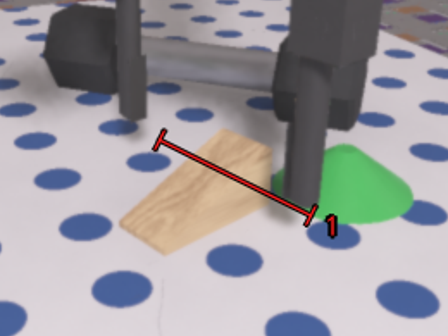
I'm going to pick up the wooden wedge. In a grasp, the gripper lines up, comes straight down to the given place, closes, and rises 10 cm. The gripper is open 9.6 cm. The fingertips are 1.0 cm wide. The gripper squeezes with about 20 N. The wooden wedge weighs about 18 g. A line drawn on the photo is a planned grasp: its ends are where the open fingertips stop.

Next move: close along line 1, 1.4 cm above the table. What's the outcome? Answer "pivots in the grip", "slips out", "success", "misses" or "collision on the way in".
success
